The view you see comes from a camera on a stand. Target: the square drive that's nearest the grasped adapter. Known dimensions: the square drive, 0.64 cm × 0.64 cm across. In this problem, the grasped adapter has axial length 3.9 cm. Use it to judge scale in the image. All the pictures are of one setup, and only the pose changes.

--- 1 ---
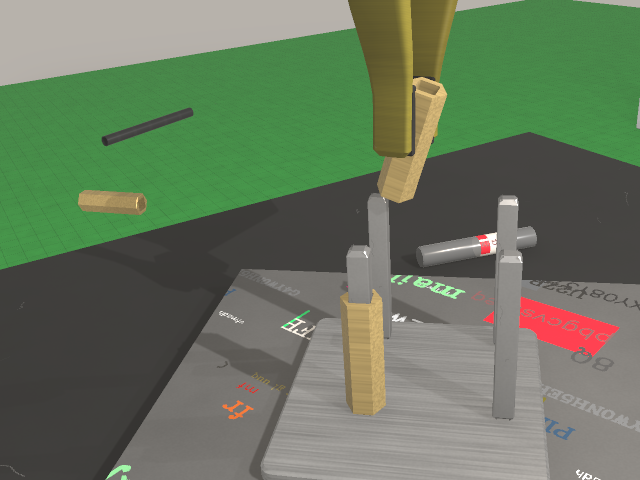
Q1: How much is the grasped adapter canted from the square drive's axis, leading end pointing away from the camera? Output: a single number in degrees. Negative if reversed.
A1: 14
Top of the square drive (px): [377, 195]
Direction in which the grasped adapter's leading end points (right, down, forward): [-0.19, 0.76, 0.63]

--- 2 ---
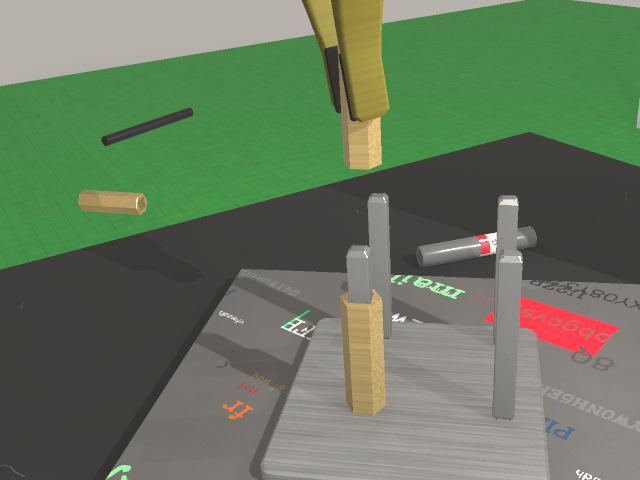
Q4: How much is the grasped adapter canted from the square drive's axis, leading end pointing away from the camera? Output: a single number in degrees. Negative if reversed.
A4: 0
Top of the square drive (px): [377, 195]
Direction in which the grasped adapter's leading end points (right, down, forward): [0.07, 0.90, 0.42]

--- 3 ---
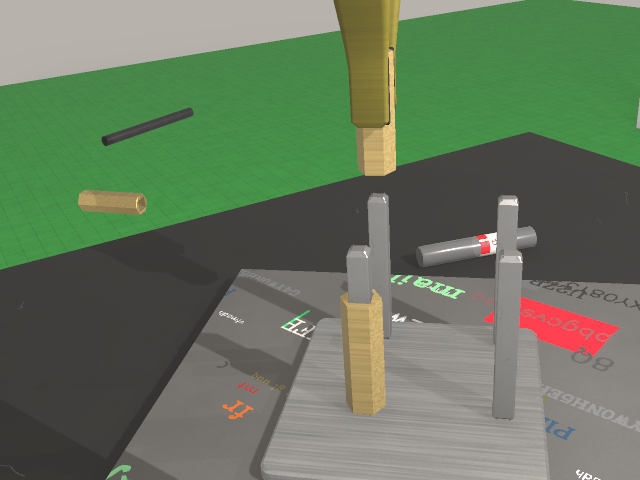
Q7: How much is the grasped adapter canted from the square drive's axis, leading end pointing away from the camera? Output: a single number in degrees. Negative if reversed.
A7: 0
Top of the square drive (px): [377, 195]
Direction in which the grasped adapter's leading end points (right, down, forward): [0.07, 0.90, 0.42]

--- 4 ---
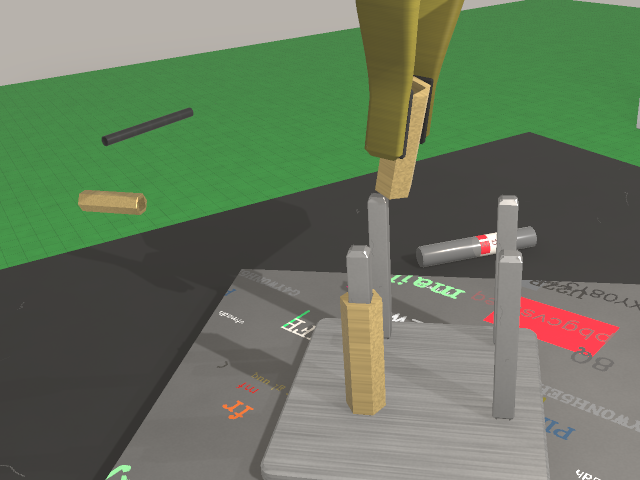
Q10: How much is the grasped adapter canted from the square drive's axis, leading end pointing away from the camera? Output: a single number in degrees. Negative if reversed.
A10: 18
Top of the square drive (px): [377, 195]
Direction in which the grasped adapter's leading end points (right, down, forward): [-0.07, 0.73, 0.68]
